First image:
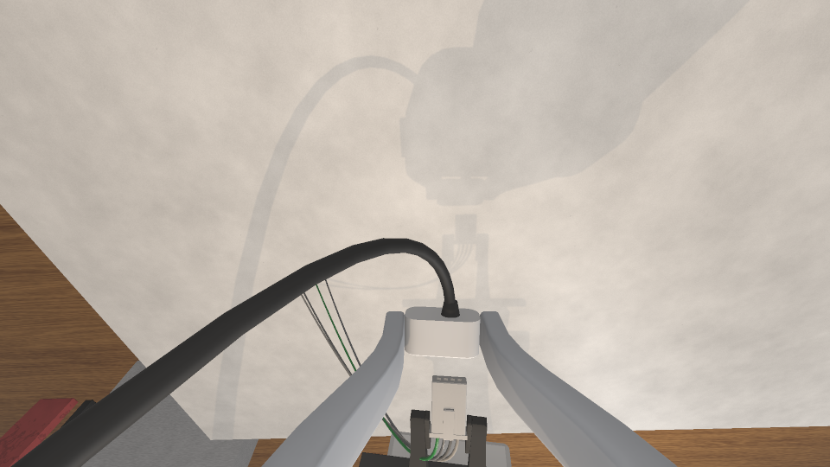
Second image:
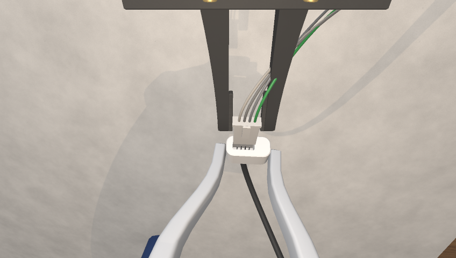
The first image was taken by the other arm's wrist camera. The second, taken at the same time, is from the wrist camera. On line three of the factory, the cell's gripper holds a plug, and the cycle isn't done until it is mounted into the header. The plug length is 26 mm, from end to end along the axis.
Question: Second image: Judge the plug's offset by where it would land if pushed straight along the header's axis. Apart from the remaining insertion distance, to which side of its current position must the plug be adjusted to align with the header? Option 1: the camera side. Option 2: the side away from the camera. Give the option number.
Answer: 2
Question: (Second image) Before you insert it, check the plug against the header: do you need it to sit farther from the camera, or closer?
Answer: Farther
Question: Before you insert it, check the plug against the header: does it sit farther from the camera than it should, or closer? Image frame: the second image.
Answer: Closer
